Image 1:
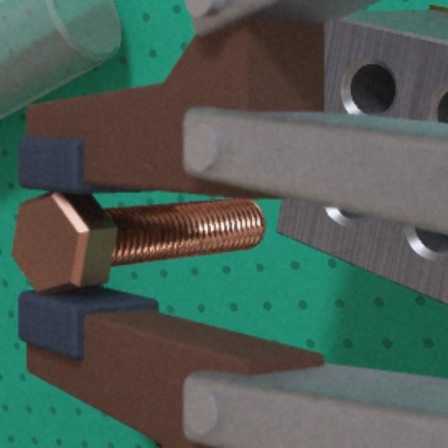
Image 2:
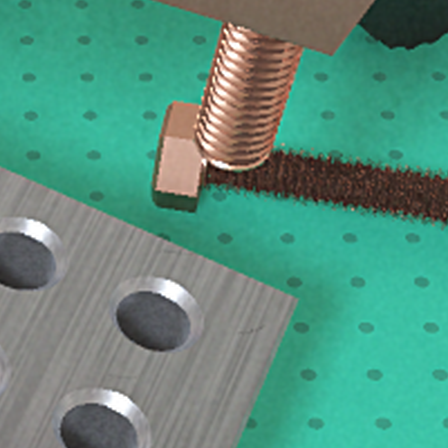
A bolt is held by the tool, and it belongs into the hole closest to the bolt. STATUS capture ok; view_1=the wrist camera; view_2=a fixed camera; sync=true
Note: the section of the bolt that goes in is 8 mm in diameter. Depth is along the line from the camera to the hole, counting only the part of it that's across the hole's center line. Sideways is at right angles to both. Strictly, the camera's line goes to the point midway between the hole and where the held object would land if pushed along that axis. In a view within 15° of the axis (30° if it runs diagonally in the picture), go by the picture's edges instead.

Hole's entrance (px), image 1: [348, 195]
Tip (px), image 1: [244, 223]
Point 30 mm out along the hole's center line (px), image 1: [222, 216]
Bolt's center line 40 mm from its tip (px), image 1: [60, 242]
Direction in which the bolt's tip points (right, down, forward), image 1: [0.75, 0.00, 0.67]
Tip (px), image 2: [231, 142]
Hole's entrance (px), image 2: [156, 314]
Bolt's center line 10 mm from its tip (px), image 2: [252, 72]
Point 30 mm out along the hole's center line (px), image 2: [244, 116]
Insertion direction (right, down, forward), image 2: [-0.18, 0.57, 0.80]
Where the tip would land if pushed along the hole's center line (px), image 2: [160, 302]
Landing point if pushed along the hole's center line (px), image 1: [346, 205]

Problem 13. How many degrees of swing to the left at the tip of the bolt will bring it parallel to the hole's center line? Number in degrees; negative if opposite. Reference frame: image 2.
5

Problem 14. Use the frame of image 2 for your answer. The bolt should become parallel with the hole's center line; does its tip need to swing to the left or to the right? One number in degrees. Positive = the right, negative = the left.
-5

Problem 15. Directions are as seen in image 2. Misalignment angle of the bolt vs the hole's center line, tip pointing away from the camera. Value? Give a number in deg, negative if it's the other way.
5

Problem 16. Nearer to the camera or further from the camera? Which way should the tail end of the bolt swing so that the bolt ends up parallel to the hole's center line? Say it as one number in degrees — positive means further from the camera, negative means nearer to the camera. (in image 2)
5

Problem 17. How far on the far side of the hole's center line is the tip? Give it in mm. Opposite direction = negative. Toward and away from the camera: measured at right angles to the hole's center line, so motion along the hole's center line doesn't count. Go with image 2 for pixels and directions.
2

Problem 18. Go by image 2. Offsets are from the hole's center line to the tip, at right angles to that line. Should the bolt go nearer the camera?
Yes

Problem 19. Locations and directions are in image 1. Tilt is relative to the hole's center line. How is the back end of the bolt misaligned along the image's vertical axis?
Tilted up

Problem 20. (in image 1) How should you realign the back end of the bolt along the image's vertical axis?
Tilt it down
